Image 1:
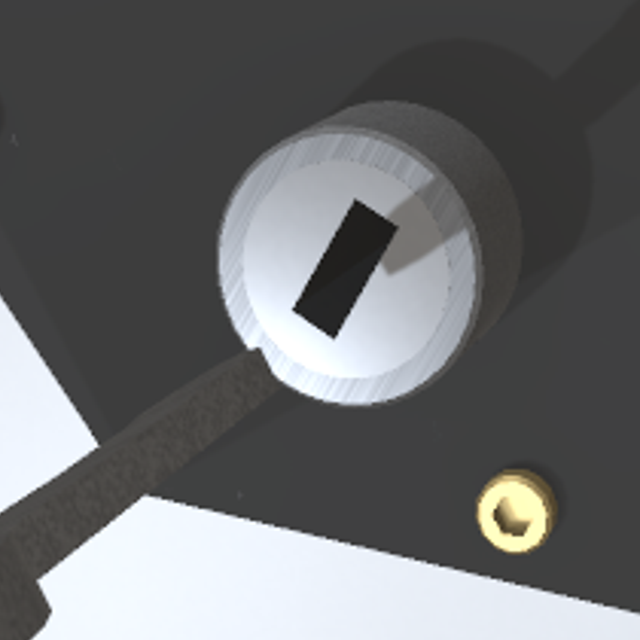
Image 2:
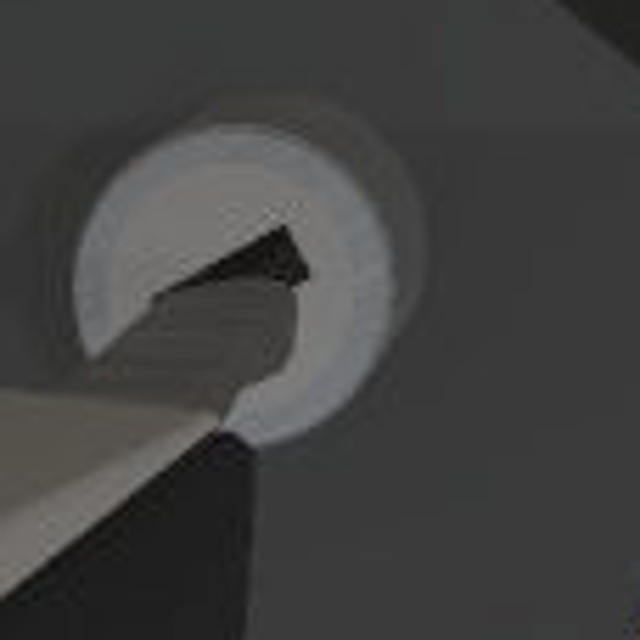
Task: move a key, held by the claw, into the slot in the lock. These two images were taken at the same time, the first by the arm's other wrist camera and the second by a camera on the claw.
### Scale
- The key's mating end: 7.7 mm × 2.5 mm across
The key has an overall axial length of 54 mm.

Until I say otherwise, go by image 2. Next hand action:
Turn the key 30.1° counterclockwise, as seen from its back end. Shift the key 4.2 mm left and 2.0 mm down in the image. Then push it straight in.
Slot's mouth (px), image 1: (345, 269)
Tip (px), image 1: (236, 380)
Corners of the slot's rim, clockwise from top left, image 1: (355, 197), (399, 227), (334, 340), (291, 310)
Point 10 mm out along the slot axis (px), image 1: (283, 312)
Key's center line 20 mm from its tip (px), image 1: (68, 505)
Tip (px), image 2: (257, 304)
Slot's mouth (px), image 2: (231, 287)
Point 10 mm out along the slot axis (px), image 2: (176, 340)
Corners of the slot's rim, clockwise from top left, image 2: (148, 297), (285, 222), (313, 276), (177, 351)
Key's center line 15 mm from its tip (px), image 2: (168, 398)
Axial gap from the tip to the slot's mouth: 10.6 mm
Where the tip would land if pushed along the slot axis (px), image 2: (309, 250)
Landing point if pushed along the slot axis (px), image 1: (306, 328)
